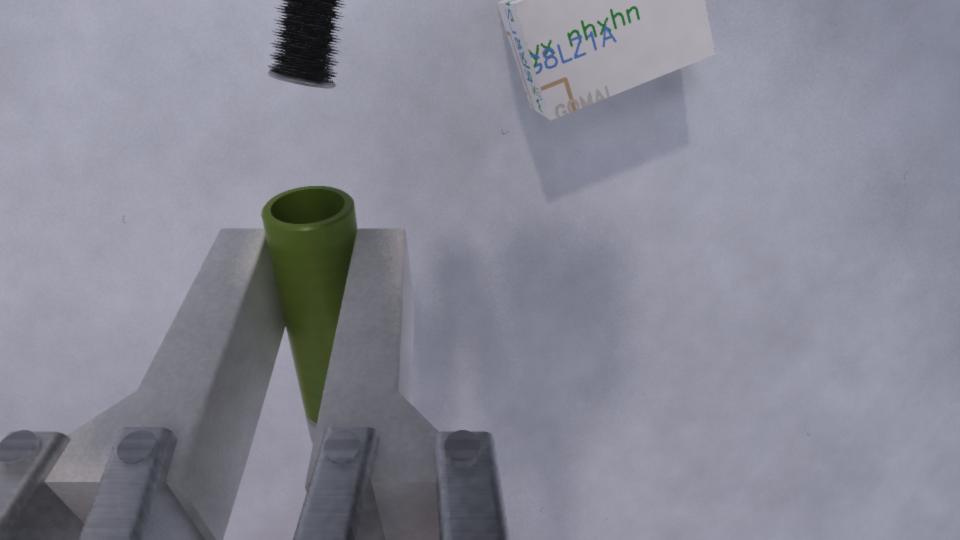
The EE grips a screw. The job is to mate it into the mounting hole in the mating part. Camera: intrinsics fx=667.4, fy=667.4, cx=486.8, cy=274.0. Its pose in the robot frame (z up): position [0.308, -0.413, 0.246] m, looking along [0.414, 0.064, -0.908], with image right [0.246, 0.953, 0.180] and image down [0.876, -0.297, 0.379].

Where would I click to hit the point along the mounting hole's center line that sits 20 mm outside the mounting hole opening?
(288, 92)
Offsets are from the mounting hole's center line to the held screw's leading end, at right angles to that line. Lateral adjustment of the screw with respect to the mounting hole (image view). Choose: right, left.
Left
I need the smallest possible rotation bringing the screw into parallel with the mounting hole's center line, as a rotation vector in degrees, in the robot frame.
[6, 13, 14]
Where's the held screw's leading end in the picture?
(301, 82)
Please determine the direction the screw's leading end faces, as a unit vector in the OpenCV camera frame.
[-0.20, 0.93, 0.31]
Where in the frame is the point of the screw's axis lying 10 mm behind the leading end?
(308, 22)
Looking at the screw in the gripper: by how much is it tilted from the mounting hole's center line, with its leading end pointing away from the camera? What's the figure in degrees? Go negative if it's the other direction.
-12.6
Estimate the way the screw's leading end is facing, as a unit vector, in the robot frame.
[0.89, -0.45, 0.04]
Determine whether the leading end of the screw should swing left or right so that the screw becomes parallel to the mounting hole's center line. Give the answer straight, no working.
right
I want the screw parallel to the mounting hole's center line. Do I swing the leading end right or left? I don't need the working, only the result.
right
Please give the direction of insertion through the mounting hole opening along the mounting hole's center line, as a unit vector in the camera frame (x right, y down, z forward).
[0.00, 0.82, 0.57]
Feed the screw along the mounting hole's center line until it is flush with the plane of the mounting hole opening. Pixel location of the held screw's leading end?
(315, 168)
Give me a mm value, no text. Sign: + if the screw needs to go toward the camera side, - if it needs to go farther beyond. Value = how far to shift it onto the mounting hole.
14.4
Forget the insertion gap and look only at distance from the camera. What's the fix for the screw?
Move it toward the camera.
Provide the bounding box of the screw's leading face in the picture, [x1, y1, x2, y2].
[268, 75, 335, 89]
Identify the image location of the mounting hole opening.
(307, 205)
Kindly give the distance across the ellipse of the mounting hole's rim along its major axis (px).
74 px
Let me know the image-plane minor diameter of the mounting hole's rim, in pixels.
34 px
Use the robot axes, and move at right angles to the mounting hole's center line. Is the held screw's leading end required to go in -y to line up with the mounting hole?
yes
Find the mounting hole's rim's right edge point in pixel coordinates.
(344, 200)
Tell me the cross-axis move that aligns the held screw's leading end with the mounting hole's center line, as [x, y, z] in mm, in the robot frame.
[2.7, -1.6, 14.2]
